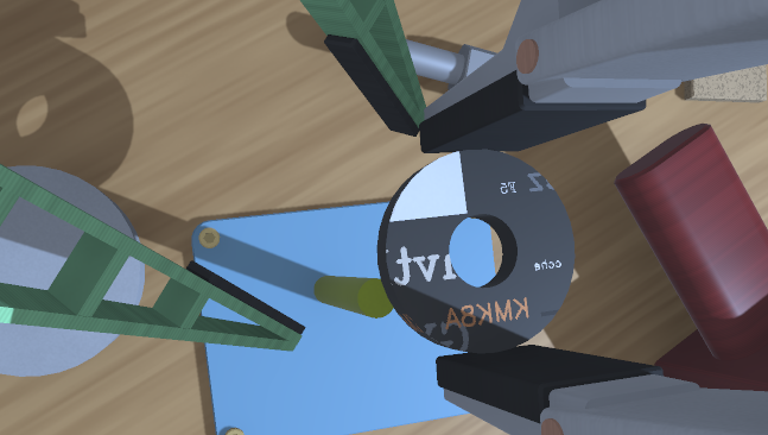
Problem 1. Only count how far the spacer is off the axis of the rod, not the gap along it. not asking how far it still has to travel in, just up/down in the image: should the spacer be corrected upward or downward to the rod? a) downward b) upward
a

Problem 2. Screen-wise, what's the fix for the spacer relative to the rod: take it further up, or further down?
Take it further down on the screen.

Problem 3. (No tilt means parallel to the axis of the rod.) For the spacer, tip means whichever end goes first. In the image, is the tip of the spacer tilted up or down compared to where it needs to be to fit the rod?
down

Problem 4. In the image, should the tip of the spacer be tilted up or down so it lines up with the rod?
up

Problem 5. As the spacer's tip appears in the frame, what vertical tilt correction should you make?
Tip tilted up

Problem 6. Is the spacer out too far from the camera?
Yes

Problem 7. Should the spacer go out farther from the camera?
No
